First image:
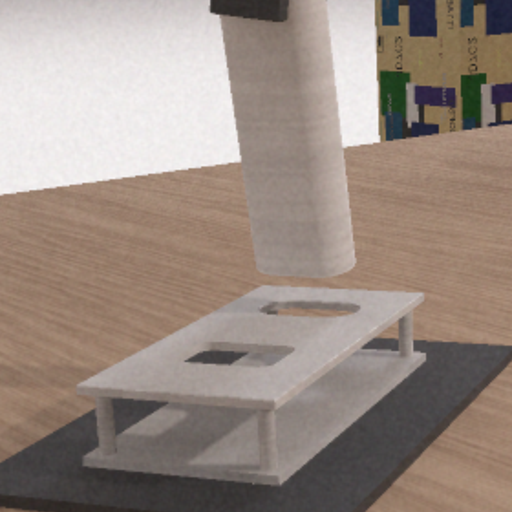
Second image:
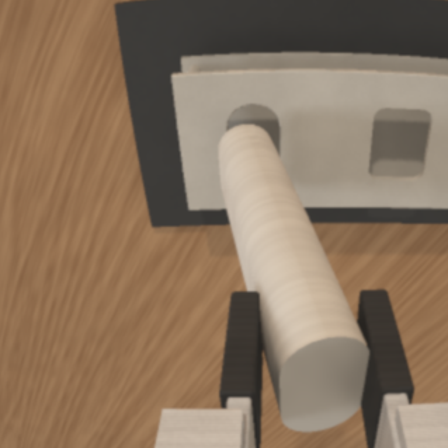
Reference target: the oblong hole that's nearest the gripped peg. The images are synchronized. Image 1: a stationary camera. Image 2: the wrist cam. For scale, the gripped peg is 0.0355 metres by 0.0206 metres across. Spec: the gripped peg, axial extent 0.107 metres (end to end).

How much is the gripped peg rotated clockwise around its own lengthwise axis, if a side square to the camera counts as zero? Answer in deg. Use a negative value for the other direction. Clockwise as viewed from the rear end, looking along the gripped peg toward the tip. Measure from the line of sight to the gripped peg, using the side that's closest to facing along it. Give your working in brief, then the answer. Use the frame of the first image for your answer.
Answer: Across its tip, its midline runs from (259, 261) to (353, 266)
Square to the camera, that would run from (255, 270) to (355, 257)
So it's rolled about 25° clockwise
Answer: +25
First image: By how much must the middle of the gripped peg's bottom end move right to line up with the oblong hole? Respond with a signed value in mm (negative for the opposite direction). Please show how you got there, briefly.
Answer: Tip at (305, 264), oblong hole at (308, 308)
Gap along the axis ≈ 15.0 mm
Pushed straight in, it lands at (307, 306)
Its miss has a component of 1.2 px left
Scale that way ≈ 2.89 px/mm
Offset = 1.2 / 2.89 = 0.4 mm
Answer: +0.4
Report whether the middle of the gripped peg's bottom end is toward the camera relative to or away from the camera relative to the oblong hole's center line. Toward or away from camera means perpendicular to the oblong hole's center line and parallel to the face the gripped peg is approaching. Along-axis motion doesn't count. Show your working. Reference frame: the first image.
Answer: The first image: tip at (305, 264), oblong hole at (308, 308)
The second image: tip at (246, 166), oblong hole at (254, 145)
Let g be the gap along the axis, d the offset away from the first image's camera, and s the offset to the right in the first image
s ≈ -0.4 mm
In the first image it looks 15.3 mm out along the axis: 0.97 g + 0.24 d = 15.3
In the second image it looks -2.4 mm across the axis (right is positive): -0.87 d - 0.5 s = -2.4
Solving: g = 15.0 mm, d = 3.0 mm
Answer: Away
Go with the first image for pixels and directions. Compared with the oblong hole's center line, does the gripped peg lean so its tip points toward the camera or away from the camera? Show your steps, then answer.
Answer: If it were straight, the gripped peg would be seen about 78° from end-on
It's seen about 67° from end-on
Its rear end leans 78 - 67 = 11° toward the camera, so its tip points away from the camera
Answer: Away
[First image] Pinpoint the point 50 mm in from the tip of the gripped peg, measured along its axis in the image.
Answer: (287, 124)
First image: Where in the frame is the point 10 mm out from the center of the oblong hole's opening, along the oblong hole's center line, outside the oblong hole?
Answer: (307, 280)
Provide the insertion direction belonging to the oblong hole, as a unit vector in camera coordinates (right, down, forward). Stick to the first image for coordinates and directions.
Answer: [0.04, 0.96, 0.28]
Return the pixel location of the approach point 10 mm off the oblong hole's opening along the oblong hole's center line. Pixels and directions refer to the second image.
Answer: (253, 156)
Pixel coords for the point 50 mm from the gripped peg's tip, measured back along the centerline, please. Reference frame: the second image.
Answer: (272, 241)
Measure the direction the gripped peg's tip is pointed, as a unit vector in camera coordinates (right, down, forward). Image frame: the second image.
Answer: [-0.24, -0.67, 0.70]
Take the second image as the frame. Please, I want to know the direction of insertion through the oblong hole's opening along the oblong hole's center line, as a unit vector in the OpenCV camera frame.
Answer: [-0.03, -0.70, 0.71]
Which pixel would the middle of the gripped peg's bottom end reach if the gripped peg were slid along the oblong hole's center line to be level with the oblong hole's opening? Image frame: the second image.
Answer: (248, 148)
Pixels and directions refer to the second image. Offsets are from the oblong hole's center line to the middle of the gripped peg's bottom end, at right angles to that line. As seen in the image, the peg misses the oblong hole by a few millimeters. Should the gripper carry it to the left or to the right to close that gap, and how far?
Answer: To the right, 2.4 mm
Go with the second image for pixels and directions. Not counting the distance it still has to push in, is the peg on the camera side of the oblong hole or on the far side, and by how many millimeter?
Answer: On the far side, 1.9 mm.
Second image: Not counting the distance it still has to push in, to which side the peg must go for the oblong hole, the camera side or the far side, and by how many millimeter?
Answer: To the camera side, 1.9 mm.
